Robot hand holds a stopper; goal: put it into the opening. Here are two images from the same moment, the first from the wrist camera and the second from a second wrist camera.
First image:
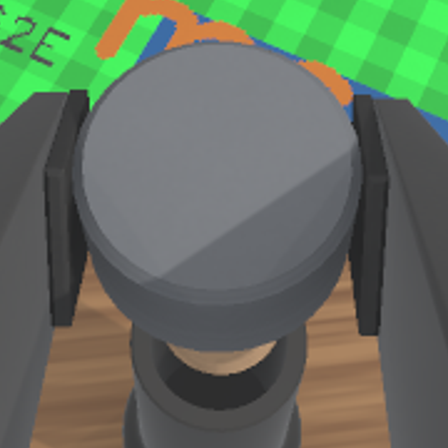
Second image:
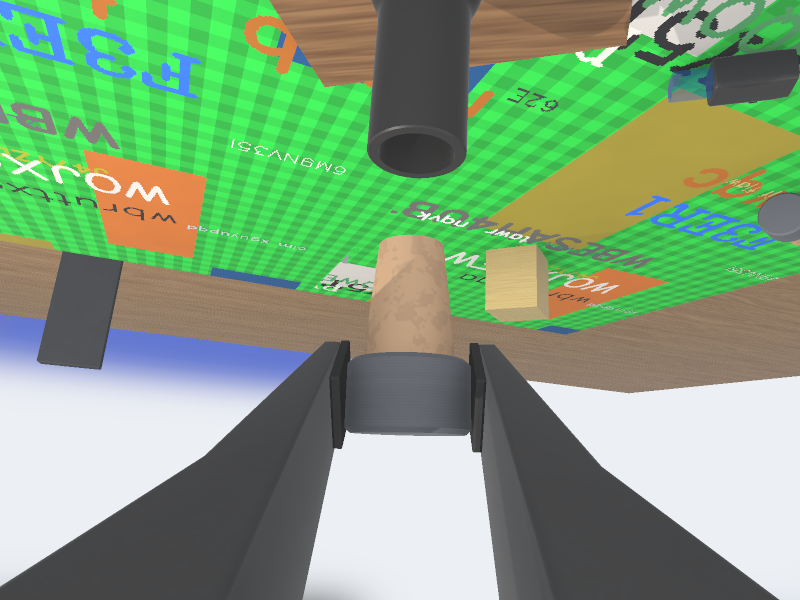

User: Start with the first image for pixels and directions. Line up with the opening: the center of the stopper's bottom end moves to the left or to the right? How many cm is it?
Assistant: 0.0 cm
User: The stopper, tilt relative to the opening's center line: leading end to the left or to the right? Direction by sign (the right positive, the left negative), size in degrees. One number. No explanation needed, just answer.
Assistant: 2
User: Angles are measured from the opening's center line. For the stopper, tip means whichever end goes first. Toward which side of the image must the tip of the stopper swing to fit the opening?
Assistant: Left
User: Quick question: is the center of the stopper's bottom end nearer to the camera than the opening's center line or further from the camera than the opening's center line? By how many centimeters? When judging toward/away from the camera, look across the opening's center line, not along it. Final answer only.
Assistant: nearer, 0.5 cm
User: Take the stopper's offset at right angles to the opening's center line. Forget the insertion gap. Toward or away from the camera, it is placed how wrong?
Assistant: Too much toward the camera
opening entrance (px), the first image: (218, 339)
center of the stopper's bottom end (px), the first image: (220, 312)
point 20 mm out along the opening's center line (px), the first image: (222, 290)
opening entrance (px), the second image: (416, 154)
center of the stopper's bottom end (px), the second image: (411, 246)
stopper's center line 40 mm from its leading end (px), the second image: (407, 428)
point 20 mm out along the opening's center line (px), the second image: (412, 230)
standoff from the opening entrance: 2.6 cm
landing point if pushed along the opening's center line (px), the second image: (417, 144)
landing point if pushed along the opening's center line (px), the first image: (216, 374)
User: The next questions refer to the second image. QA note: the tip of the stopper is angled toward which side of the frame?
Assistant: Left
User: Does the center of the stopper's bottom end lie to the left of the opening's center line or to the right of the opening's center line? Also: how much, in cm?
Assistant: 0.0 cm
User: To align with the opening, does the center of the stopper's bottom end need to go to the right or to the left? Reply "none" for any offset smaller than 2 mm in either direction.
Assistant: none
